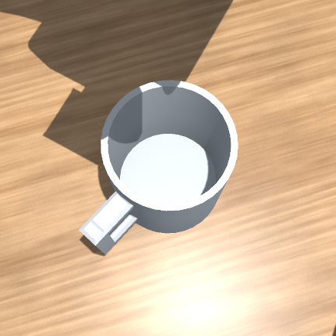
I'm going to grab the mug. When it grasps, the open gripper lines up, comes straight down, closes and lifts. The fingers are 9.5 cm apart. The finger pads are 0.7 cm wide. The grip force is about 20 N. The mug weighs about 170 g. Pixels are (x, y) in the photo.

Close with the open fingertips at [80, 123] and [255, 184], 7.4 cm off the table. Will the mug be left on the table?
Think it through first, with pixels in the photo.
Way in: clear.
The fingers overlap it by 0.5 cm from their tips.
Width at the pads: 6.7 cm
Once gripped, the pads press on it head-on.
Weight: about 170 g
Center of mass: [161, 174], 0.8 cm horizontally from the middle of where it's gripped
The pads can hold that.
Answer: No.
